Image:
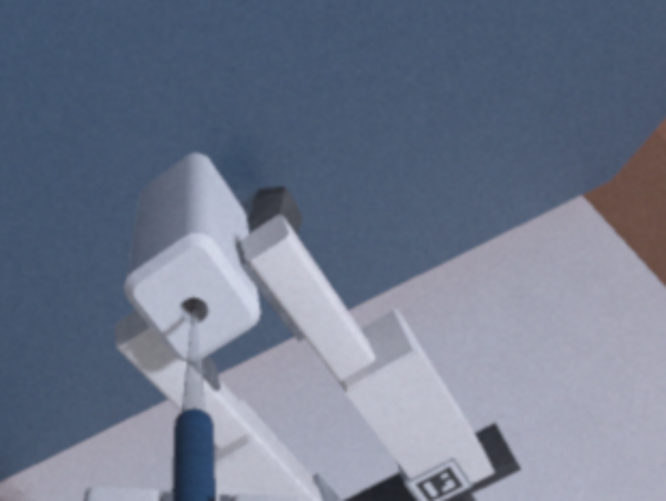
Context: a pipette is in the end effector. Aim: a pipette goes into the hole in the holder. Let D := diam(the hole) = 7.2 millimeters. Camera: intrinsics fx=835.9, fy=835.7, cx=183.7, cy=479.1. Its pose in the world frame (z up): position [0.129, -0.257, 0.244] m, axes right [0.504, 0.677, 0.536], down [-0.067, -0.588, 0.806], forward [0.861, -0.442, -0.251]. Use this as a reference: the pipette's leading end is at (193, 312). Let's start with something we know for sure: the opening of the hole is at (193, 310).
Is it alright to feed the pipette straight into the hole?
Yes. It's lined up and straight, so guide it straight in.
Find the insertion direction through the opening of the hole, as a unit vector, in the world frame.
[0.74, 0.00, -0.68]
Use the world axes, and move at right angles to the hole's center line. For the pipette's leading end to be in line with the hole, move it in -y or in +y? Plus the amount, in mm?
0.0 mm
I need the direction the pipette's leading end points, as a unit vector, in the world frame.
[0.74, 0.00, -0.68]
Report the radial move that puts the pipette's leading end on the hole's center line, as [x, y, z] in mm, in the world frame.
[0.0, 0.0, 0.0]
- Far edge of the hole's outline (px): (193, 324)
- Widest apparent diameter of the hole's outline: 30 px
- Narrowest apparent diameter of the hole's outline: 27 px
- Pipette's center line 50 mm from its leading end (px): (193, 425)
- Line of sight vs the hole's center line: 25.1 deg
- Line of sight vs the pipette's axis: 25.2 deg
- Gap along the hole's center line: 1.1 mm
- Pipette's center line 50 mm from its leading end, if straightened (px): (193, 425)
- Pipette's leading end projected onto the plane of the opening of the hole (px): (193, 310)
